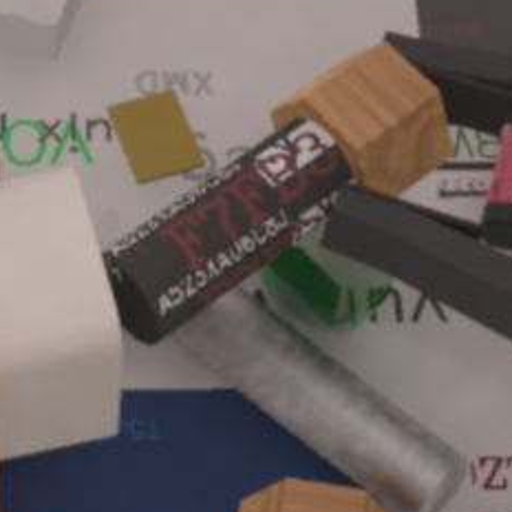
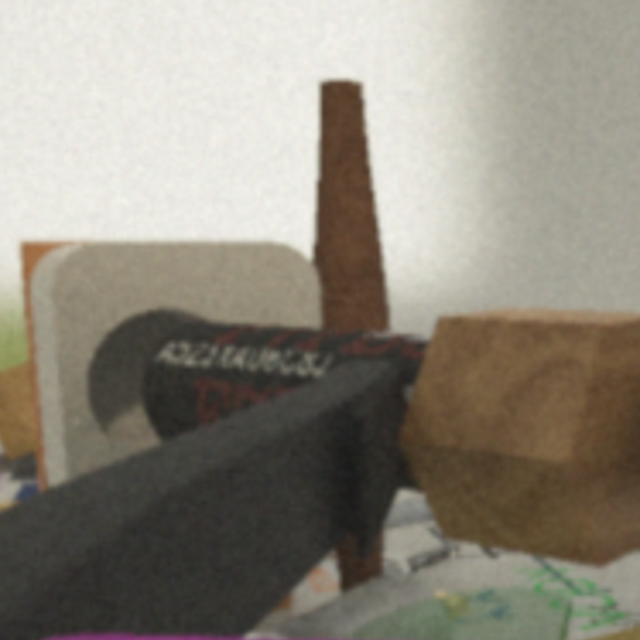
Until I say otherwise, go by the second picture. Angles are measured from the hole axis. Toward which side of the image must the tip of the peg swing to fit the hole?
Right

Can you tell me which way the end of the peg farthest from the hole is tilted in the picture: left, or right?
Right

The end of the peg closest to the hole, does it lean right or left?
It leans left.

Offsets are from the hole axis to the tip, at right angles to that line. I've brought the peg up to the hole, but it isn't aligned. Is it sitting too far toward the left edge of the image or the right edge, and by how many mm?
The right edge, 5 mm
